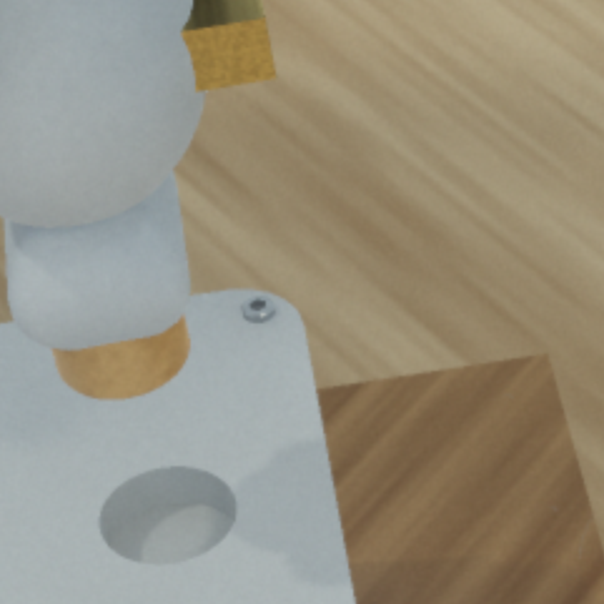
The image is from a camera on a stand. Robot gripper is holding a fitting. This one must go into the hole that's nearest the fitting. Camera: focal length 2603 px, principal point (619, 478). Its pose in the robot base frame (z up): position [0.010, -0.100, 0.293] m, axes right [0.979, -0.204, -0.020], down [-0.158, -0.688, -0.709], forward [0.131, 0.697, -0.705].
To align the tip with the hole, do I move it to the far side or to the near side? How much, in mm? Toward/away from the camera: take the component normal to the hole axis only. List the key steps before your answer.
Tip at (124, 357), hole at (168, 514)
Gap along the axis ≈ 24.6 mm
Pushed straight in, it lands at (155, 507)
Its miss has a component of 9.5 px to the far side
Scale that way ≈ 5.74 px/mm
Offset = 9.5 / 5.74 = 1.7 mm
Answer: near side, 1.7 mm

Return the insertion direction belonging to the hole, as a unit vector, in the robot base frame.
[0.00, 0.00, -1.00]

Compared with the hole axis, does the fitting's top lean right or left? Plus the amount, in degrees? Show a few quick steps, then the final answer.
Tip at (124, 357)
30 mm back along its center line: (70, 146)
If it were straight, that would be at (81, 150)
The difference has a component of 10.6 px left
At about 9.46 px/mm, that's 10.6 / 9.46 = 1.1 mm
Its top leans asin(1.1 / 30) = 2° that way, so its tip points right
Answer: left, 2°

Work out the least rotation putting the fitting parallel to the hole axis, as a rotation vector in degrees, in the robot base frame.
[2, 2, 0]

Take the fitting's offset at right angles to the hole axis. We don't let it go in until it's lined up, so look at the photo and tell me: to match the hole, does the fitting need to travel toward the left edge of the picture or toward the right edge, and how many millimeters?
Toward the right edge, 1.3 mm

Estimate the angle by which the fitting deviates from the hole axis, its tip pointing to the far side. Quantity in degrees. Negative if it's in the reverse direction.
-2

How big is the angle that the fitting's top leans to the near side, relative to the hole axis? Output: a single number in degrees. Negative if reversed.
-2

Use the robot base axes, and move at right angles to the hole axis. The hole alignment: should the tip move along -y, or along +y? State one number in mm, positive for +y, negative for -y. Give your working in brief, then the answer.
Move right ≈ 1.3 mm, along [1.00, 0.06, 0.00]
Move to the far side ≈ -1.7 mm, along [-0.06, 1.00, 0.00]
y: 1.3 × 0.06 + -1.7 × 1.0 = -1.6 mm
Answer: -1.6
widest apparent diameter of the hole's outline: 139 px
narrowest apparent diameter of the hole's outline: 96 px
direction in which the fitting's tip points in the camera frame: [0.07, 0.73, 0.68]
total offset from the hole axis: 2.1 mm
